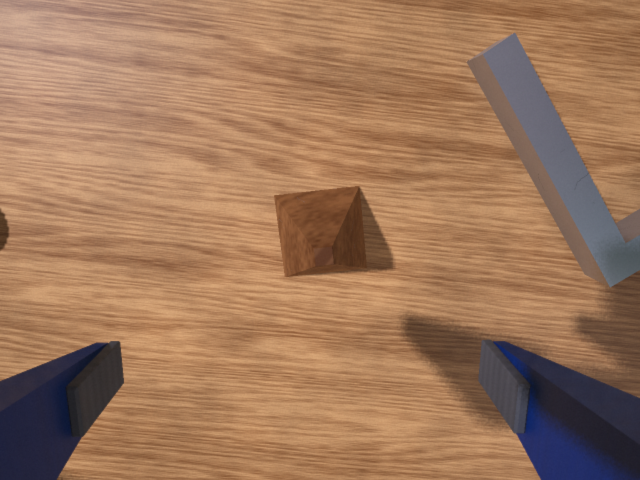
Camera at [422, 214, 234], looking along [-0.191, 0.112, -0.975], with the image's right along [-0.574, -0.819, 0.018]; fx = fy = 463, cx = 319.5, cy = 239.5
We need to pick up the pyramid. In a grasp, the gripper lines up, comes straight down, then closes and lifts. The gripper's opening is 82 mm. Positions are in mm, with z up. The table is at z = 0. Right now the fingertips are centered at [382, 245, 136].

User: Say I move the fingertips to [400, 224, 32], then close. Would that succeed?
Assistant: No.

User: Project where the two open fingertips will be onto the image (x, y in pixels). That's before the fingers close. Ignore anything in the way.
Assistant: [228, 191] and [415, 191]

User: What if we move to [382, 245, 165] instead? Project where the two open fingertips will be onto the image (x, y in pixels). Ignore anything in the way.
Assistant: [53, 445] and [540, 441]

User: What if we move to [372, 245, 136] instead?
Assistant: [149, 393] and [500, 391]

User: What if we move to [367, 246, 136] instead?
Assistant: [162, 410] and [508, 408]

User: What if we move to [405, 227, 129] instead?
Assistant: [129, 229] and [484, 229]

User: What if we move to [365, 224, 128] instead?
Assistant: [246, 352] and [574, 351]

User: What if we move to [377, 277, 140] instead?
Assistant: [22, 462] and [379, 459]
